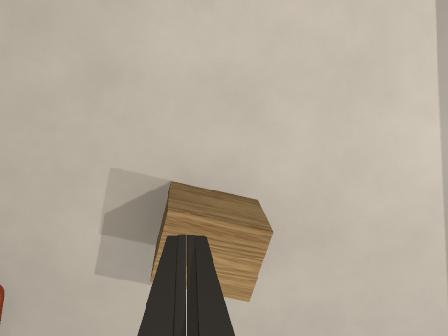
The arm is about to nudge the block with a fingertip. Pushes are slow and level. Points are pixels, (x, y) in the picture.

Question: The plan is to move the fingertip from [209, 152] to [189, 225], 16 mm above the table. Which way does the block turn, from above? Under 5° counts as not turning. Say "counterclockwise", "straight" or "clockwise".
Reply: counterclockwise
